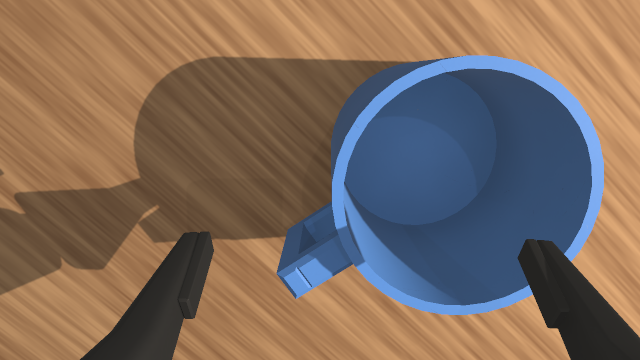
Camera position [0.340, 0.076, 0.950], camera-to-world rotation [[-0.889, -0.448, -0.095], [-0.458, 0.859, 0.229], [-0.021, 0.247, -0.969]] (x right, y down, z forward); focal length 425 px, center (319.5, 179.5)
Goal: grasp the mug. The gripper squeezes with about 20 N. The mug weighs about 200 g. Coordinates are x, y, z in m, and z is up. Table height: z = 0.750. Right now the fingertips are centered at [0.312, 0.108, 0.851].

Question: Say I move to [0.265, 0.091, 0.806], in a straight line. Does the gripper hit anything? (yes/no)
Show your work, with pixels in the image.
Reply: Path of the gripper's tip: [365, 244] to [497, 212]
Height above the table: 0.101 m to 0.056 m
After 0.034 m, a finger hits the mug at [573, 236].
Answer: yes

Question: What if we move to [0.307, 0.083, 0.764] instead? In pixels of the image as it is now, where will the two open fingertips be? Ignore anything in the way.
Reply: [301, 120] and [478, 124]

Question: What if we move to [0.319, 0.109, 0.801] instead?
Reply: [231, 181] and [444, 186]

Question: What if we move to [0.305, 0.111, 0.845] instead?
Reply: [240, 251] and [530, 258]

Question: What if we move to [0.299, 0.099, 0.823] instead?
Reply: [285, 199] and [534, 204]

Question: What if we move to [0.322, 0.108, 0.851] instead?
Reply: [178, 224] and [488, 231]
